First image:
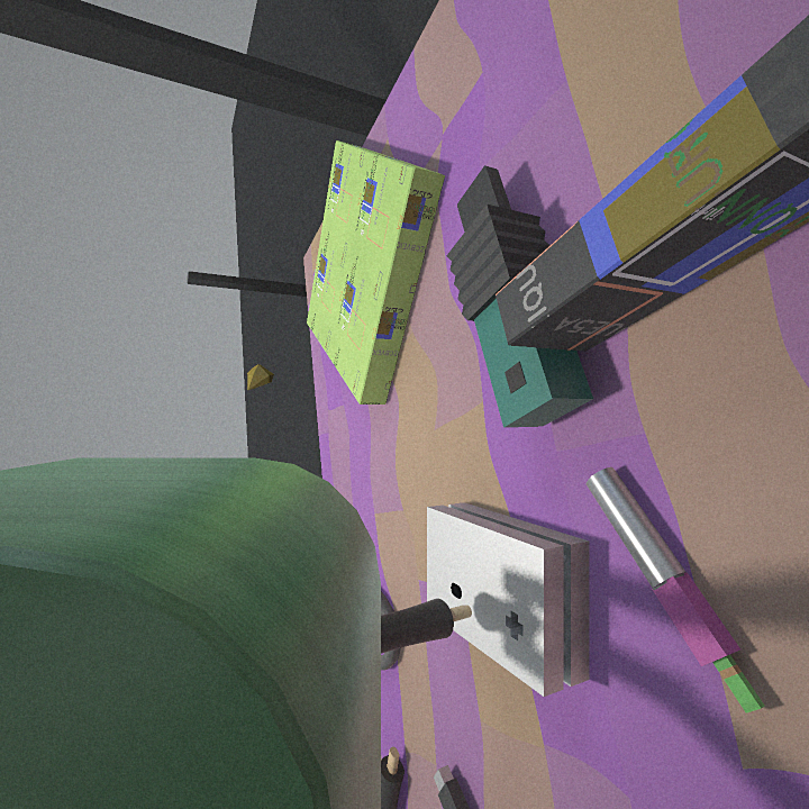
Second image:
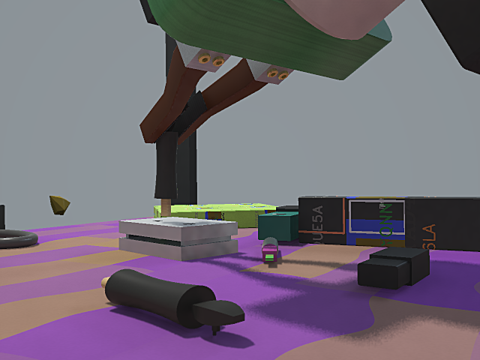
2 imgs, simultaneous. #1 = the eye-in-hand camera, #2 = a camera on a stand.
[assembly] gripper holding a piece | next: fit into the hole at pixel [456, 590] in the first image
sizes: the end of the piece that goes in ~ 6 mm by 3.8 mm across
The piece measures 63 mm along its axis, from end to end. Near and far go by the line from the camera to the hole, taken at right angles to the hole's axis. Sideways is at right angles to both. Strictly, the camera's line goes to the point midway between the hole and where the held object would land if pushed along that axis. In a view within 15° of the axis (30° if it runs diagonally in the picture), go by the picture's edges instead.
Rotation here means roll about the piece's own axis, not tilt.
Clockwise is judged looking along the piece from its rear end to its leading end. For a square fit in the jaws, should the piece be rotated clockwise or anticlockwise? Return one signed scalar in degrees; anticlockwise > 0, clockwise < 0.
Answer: -21

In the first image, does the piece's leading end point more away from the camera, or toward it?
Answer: Away
